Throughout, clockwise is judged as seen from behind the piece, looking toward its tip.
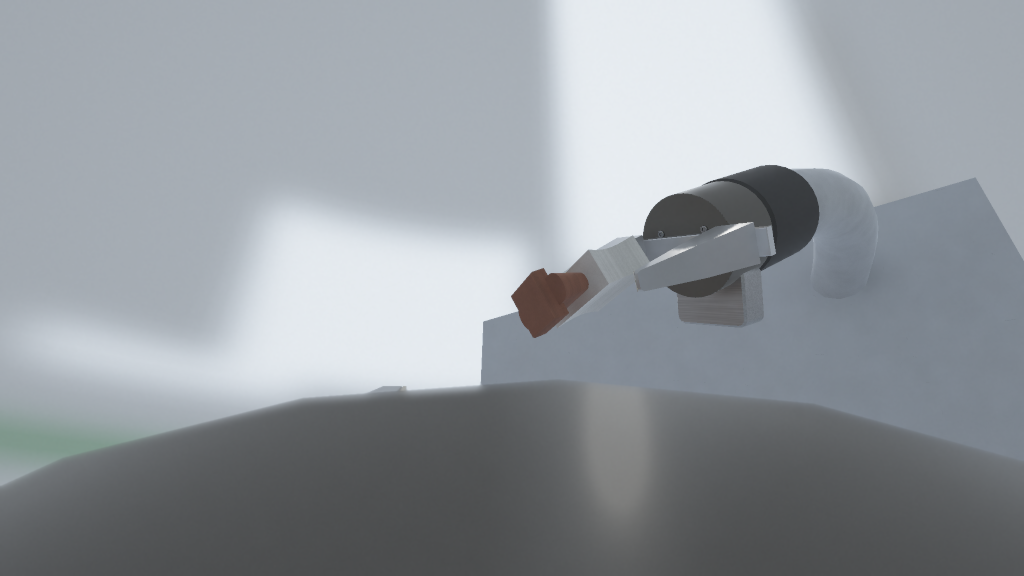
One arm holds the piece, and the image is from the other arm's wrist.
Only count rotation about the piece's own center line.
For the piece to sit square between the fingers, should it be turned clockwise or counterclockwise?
Counterclockwise
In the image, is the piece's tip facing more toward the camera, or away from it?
Toward
